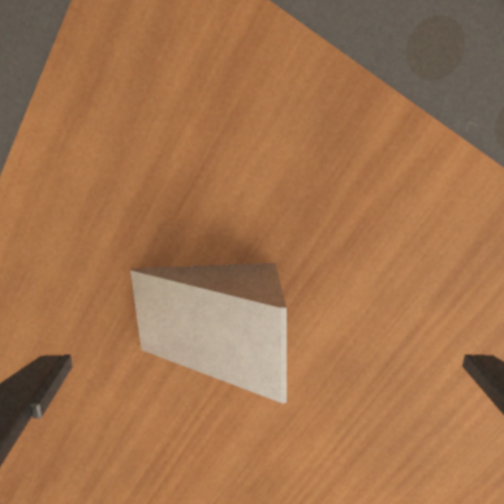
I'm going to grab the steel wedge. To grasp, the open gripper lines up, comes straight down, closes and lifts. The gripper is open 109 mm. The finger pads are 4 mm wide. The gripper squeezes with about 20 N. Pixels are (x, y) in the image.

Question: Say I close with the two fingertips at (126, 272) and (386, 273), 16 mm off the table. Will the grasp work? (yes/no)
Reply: no
